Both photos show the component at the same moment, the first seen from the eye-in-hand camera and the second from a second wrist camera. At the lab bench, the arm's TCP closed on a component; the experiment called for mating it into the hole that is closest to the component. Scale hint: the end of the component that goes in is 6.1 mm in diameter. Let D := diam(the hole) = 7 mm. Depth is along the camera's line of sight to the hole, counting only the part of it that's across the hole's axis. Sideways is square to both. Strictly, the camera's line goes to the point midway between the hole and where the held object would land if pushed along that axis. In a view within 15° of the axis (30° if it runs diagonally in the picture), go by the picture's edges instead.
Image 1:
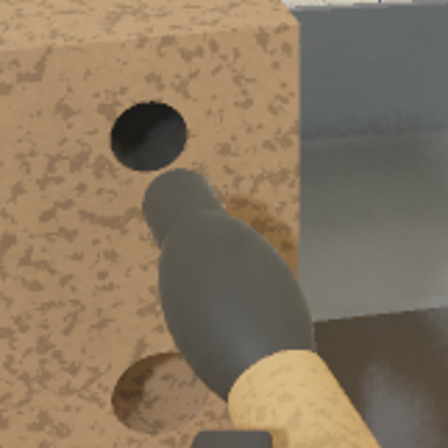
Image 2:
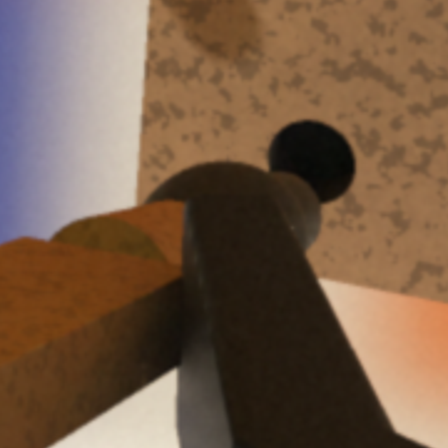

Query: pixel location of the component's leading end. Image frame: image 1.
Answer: (173, 192)

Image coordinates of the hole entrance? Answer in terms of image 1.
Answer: (148, 137)

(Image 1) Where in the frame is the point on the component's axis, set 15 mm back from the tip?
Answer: (238, 315)

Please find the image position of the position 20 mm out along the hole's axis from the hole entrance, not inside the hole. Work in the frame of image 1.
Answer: (197, 248)

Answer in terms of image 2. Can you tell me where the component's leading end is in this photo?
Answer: (284, 212)

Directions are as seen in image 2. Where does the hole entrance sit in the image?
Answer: (311, 162)

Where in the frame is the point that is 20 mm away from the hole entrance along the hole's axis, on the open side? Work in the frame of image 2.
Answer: (258, 263)

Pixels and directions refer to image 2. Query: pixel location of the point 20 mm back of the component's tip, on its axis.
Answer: (189, 257)

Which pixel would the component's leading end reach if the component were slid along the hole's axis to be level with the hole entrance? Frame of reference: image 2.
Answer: (311, 162)

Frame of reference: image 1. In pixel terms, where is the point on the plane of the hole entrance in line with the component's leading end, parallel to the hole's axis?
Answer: (149, 137)

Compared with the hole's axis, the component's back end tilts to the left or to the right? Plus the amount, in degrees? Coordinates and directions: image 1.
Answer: right, 3 deg

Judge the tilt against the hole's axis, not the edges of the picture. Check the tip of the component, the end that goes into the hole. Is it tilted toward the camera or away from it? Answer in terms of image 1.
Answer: Toward the camera

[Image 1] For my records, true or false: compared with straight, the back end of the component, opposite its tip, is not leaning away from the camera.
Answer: False
